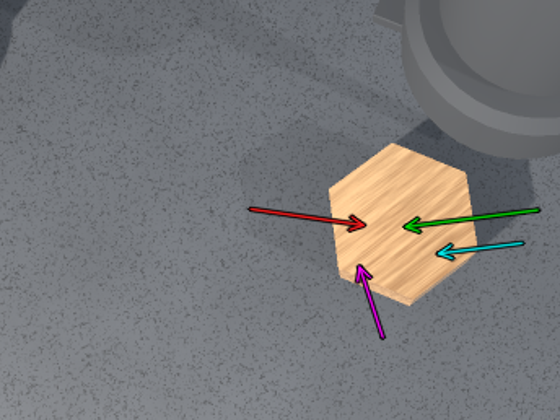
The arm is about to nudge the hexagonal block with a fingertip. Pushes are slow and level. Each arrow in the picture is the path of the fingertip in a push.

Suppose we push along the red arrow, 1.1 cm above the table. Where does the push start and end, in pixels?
From (250, 209) to (363, 225)

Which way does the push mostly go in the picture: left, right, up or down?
right

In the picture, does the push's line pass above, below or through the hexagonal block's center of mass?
Through it

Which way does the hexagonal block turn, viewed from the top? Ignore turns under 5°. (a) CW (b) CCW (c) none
c
